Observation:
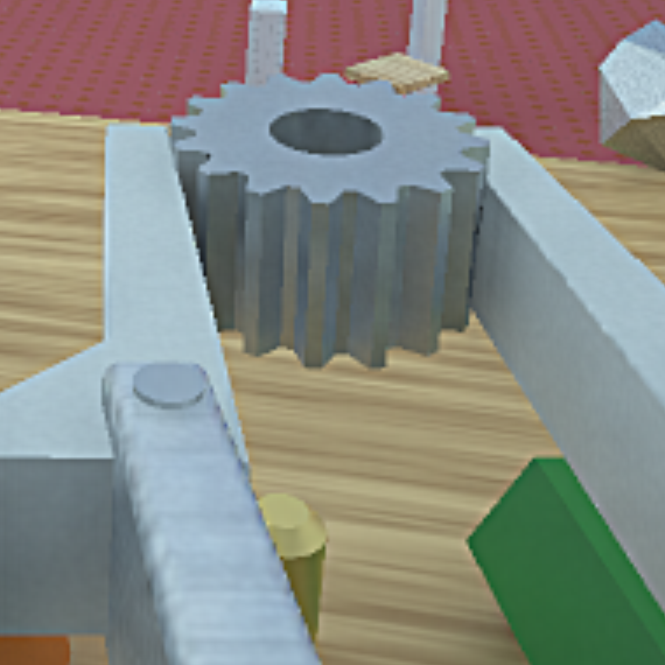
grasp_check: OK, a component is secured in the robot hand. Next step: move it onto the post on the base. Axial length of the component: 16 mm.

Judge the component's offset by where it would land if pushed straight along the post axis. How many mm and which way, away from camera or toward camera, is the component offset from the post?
1 mm away from the camera.
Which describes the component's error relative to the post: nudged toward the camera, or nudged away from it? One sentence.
It's nudged away from the camera.
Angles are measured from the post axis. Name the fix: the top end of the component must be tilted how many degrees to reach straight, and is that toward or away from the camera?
2 degrees away from the camera
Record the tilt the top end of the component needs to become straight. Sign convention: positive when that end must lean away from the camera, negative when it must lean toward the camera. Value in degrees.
2°
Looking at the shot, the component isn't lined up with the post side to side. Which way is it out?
Right
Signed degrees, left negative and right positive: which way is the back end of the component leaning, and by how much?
-2°
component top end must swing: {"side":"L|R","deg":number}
{"side":"R","deg":2}
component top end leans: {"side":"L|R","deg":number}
{"side":"L","deg":2}
